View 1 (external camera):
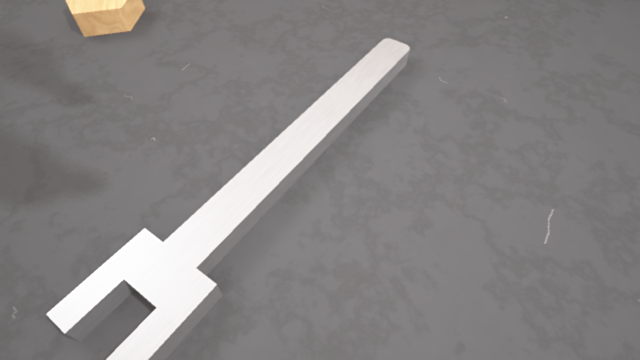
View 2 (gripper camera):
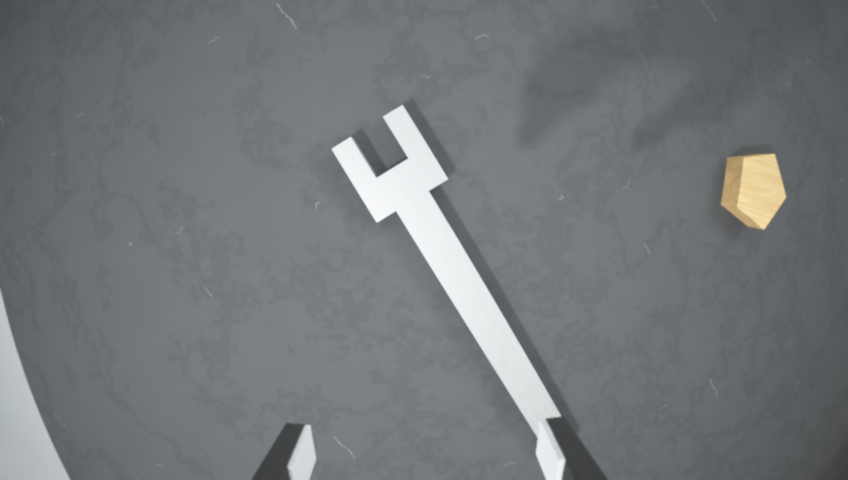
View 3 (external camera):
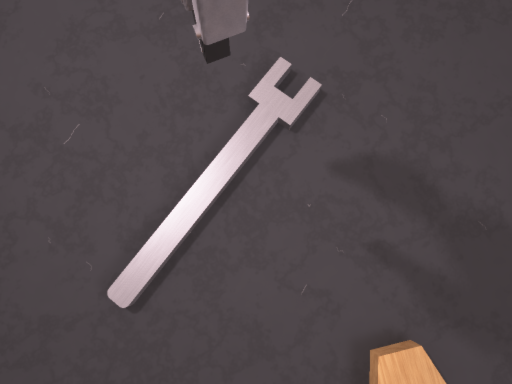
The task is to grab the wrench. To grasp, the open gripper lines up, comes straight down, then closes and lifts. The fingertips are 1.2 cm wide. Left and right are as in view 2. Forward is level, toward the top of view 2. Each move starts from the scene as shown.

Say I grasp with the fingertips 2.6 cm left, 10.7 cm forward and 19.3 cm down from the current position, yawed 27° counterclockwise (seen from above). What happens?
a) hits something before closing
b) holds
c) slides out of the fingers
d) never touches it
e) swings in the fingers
a

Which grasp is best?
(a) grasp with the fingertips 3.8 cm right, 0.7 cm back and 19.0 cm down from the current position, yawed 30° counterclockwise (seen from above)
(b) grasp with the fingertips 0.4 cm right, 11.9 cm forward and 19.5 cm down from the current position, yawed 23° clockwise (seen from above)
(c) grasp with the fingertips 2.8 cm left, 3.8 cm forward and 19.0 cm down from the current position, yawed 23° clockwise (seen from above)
(a)

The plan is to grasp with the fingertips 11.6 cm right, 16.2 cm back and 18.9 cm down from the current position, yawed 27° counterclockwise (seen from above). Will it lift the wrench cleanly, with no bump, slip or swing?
No.

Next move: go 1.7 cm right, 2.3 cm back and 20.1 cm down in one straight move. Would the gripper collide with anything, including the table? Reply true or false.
true

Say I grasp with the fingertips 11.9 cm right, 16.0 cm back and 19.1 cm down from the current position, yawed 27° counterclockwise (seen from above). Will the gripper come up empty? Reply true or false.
true
